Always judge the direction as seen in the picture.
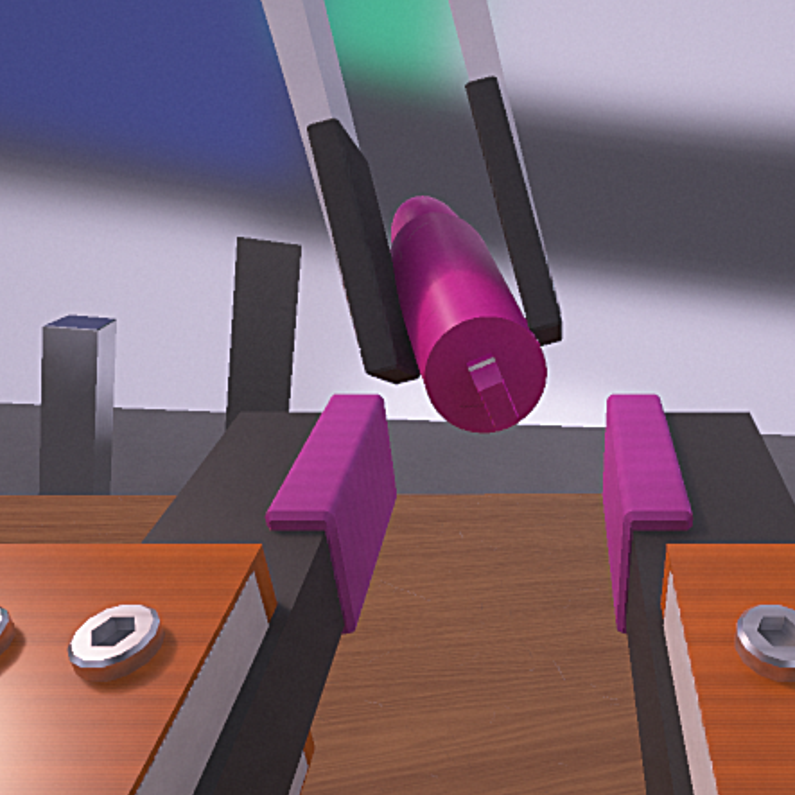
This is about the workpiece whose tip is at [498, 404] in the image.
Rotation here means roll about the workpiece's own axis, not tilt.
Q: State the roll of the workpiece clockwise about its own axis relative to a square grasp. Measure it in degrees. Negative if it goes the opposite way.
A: -3

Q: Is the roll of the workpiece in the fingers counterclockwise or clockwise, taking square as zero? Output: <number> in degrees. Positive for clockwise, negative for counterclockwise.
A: -3
